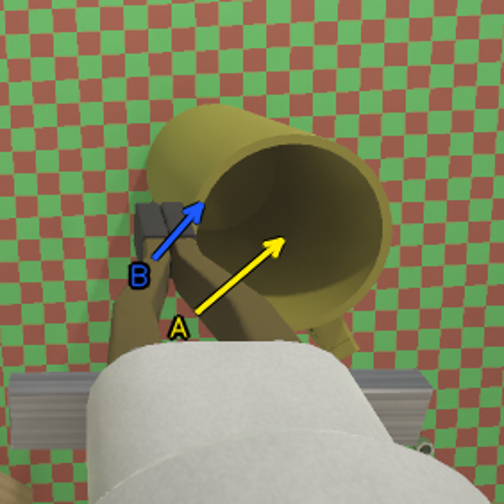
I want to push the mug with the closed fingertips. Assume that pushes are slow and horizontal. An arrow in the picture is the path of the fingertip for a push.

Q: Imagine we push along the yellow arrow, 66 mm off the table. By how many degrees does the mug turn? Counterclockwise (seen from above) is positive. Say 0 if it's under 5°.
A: 29
